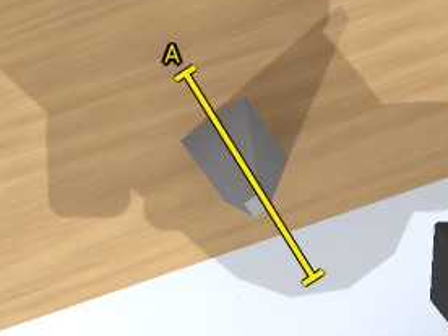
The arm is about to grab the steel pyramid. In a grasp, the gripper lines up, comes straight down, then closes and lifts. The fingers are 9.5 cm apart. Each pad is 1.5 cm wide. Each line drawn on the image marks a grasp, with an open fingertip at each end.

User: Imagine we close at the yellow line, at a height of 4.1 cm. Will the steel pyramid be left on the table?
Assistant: No
